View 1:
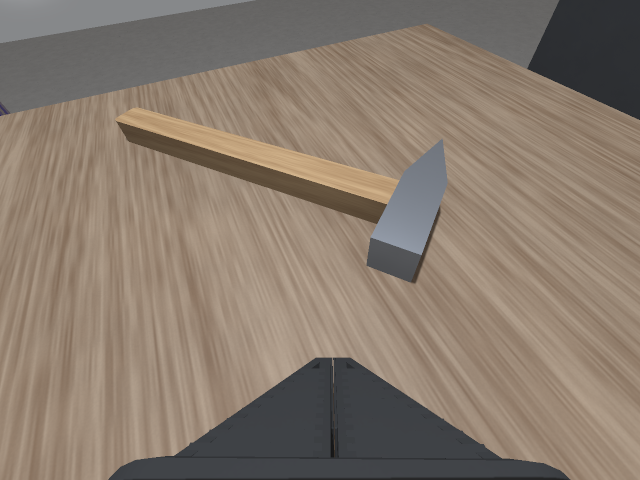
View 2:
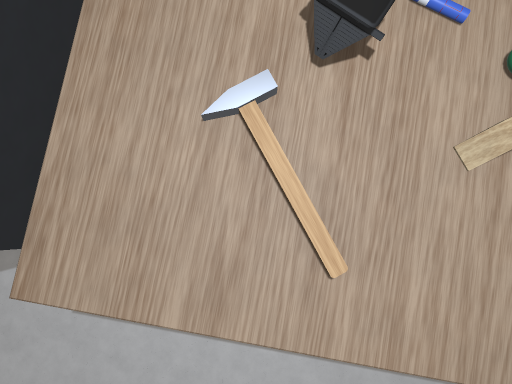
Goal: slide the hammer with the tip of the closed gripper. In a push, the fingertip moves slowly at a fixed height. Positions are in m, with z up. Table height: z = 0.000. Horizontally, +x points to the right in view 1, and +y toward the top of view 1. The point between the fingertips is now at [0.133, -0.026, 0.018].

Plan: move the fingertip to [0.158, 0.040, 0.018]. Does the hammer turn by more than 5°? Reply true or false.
false
